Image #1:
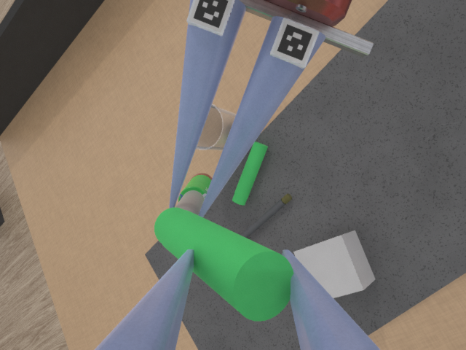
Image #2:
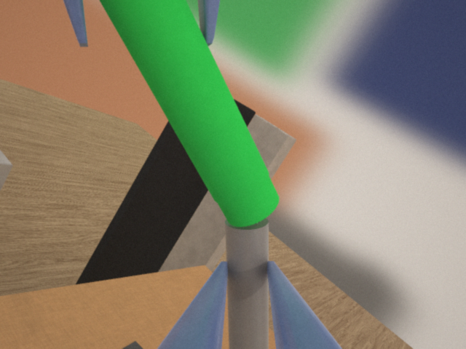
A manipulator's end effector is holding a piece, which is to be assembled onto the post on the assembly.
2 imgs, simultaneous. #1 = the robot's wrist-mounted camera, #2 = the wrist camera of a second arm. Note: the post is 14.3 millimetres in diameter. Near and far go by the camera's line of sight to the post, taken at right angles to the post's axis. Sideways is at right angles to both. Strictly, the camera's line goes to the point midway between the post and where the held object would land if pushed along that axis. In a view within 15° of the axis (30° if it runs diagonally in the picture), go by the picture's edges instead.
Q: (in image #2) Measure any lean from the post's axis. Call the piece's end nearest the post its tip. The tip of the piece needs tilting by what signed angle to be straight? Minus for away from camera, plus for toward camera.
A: +13°
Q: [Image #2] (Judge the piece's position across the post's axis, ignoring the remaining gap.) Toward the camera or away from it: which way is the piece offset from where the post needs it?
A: Toward
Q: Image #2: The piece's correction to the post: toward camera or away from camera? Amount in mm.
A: Away from camera, 0.8 mm.
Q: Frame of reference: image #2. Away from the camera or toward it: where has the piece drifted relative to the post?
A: Toward it
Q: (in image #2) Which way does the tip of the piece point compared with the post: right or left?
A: Right
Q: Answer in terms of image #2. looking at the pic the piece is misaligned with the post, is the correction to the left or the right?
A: to the left
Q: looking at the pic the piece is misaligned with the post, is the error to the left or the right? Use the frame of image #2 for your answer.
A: to the right
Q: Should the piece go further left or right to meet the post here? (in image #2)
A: left
